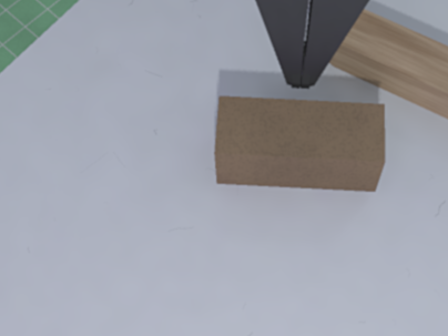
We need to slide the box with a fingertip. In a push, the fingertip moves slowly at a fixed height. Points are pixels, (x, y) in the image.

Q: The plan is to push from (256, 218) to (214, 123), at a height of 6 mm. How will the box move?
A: It slides, and turns clockwise by about 40° (seen from above).
